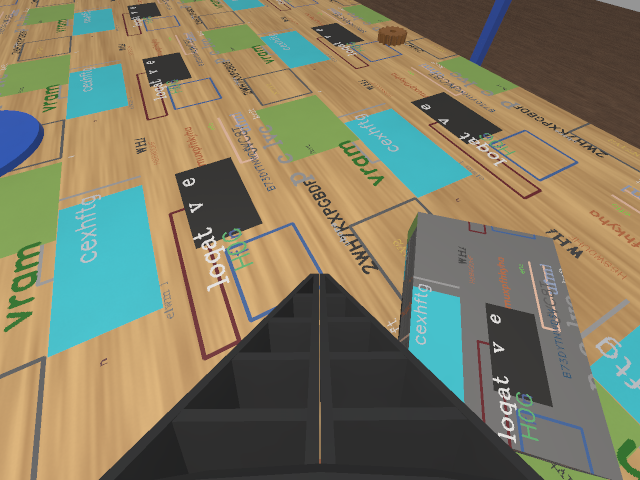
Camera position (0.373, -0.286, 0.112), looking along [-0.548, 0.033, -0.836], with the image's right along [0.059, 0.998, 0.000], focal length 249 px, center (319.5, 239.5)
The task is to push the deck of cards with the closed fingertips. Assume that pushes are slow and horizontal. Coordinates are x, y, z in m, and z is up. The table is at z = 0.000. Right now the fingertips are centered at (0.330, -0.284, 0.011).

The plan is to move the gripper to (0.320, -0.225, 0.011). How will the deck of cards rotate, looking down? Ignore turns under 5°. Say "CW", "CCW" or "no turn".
CW

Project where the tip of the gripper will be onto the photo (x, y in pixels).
(444, 256)

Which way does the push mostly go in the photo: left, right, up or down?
right

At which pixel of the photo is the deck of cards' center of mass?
(480, 316)

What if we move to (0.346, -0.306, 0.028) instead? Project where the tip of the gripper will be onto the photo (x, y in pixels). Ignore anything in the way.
(256, 311)

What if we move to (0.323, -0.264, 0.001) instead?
(358, 276)
